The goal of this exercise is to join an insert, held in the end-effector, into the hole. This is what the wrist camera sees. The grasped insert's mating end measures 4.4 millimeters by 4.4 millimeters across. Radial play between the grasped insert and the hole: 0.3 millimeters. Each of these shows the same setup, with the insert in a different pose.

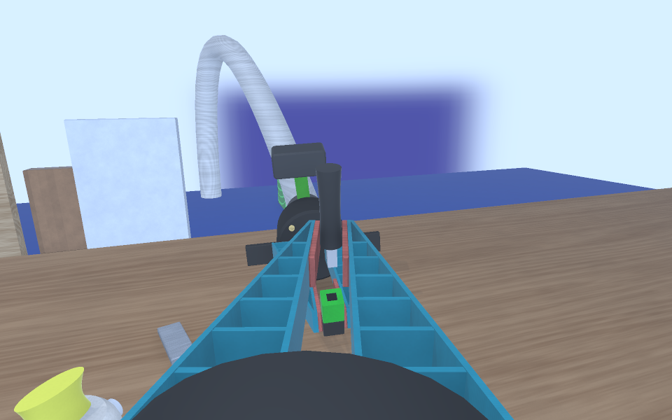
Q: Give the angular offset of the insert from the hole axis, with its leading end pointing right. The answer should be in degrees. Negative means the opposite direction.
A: 0
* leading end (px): [332, 264]
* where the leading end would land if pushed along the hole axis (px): [333, 305]
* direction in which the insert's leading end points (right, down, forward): [0.03, 0.87, 0.49]

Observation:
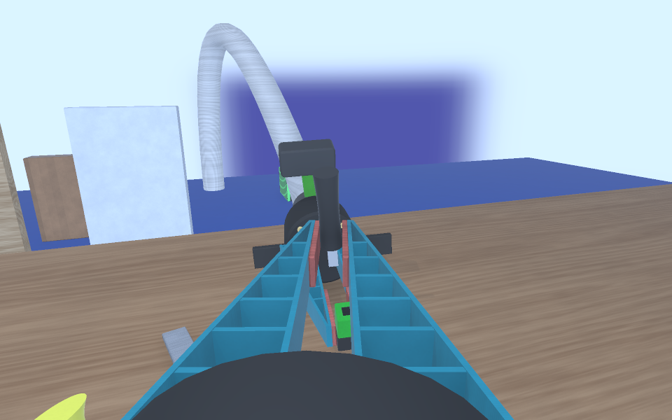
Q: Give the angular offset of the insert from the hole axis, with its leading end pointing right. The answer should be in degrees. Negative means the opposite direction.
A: 3
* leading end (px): [333, 263]
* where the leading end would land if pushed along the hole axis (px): [334, 298]
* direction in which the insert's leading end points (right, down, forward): [0.06, 0.82, 0.57]

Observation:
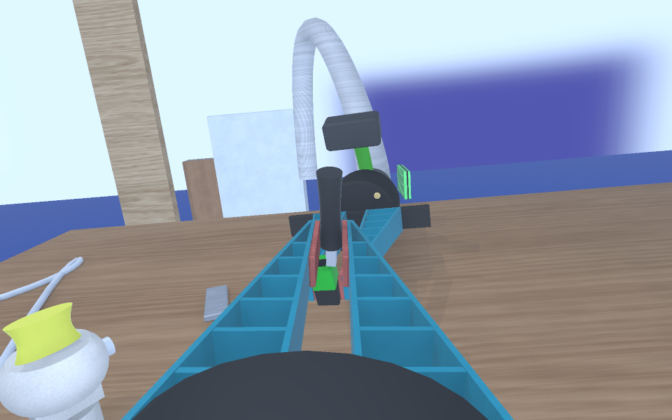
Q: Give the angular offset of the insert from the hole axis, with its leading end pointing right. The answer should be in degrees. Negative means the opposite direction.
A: -9
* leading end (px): [331, 263]
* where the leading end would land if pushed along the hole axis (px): [331, 264]
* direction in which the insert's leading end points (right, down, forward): [0.01, 0.82, 0.57]

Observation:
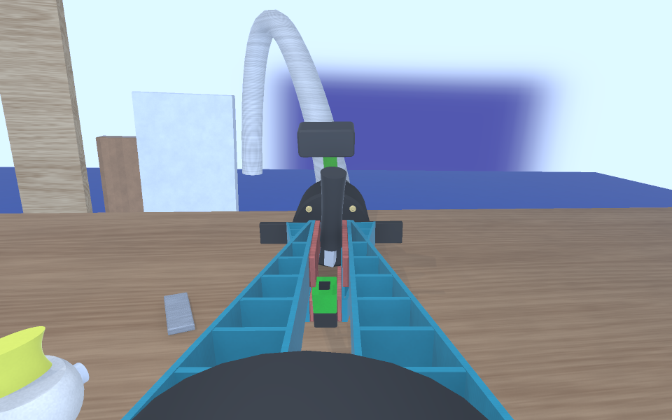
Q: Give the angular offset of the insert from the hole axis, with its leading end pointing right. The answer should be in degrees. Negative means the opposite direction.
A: -3
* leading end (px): [330, 263]
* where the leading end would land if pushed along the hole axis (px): [330, 275]
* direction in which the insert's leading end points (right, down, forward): [-0.04, 0.82, 0.57]

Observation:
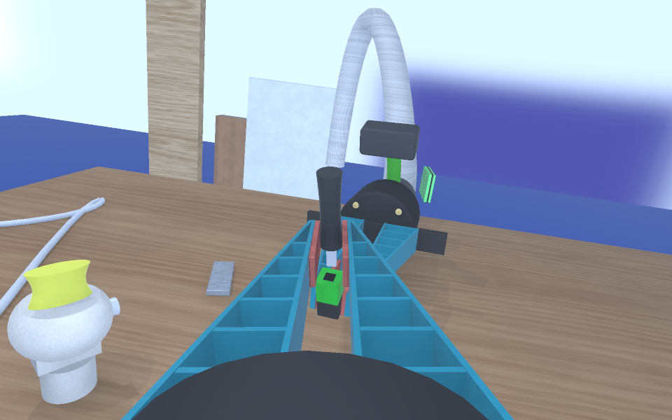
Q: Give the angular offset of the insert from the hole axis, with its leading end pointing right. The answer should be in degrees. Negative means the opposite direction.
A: 0
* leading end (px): [331, 263]
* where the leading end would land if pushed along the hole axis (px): [332, 277]
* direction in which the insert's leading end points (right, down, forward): [0.01, 0.82, 0.57]

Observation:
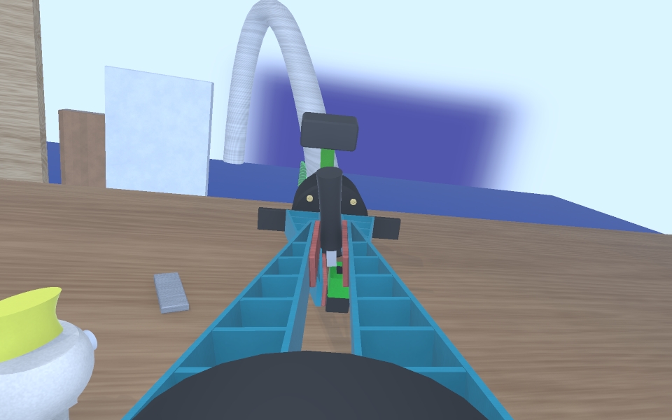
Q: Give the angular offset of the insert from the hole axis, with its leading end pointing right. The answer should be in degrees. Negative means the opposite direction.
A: 7
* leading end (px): [331, 263]
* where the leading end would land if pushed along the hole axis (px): [331, 266]
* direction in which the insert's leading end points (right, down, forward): [0.01, 0.82, 0.57]

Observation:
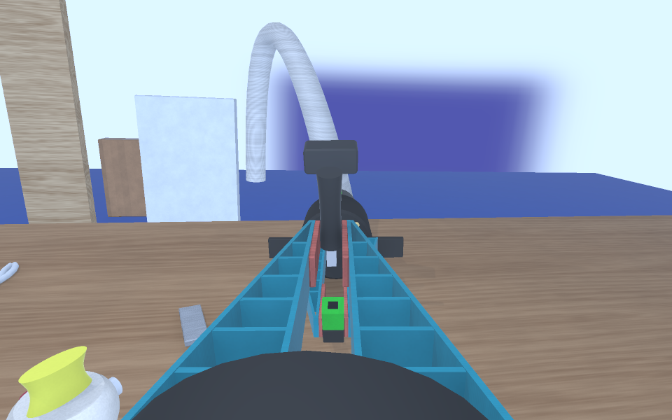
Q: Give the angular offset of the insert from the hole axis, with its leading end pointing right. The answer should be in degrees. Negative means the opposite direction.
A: 0
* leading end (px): [331, 263]
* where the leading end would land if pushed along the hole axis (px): [332, 305]
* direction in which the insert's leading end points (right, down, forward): [0.01, 0.82, 0.57]

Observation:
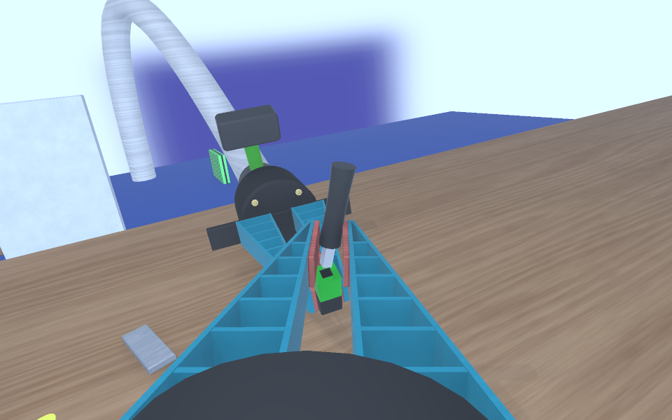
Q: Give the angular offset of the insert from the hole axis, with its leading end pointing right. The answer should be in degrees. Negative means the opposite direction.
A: -13
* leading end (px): [325, 265]
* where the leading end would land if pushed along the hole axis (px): [326, 272]
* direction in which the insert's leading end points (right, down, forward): [-0.17, 0.90, 0.41]
